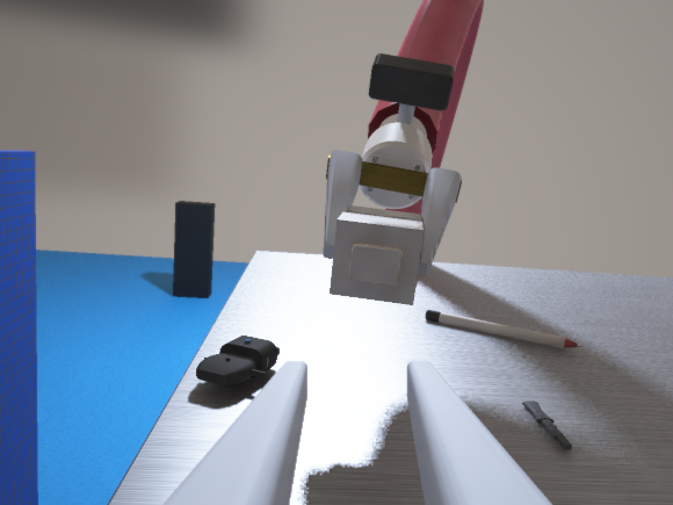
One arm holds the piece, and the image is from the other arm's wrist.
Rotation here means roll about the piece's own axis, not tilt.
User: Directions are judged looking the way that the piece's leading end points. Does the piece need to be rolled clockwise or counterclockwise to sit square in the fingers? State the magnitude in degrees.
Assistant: counterclockwise, 3 deg
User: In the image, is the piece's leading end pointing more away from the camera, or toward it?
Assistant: toward
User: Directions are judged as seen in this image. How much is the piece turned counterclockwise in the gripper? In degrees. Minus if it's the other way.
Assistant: +3
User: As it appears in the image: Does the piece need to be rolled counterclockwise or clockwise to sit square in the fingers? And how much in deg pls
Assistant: clockwise, 3 deg
